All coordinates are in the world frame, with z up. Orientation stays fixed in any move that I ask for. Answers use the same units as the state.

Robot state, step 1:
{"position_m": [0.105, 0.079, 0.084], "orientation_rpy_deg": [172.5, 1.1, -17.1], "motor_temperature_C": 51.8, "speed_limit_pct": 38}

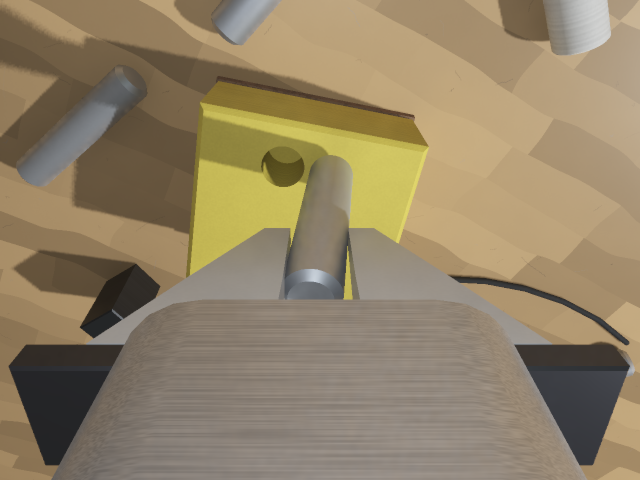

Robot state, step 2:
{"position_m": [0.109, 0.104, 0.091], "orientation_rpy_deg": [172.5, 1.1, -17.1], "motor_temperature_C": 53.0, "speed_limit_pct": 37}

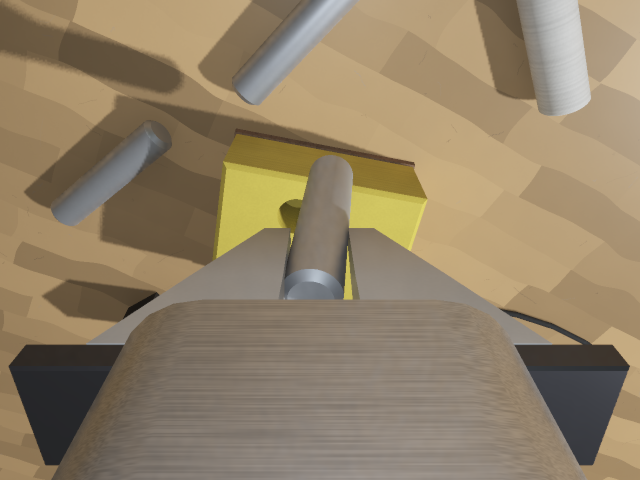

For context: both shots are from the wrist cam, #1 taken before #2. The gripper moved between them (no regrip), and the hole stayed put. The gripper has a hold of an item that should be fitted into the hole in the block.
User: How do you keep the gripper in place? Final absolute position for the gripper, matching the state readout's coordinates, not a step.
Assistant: [0.109, 0.104, 0.091]
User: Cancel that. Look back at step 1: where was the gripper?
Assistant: [0.105, 0.079, 0.084]
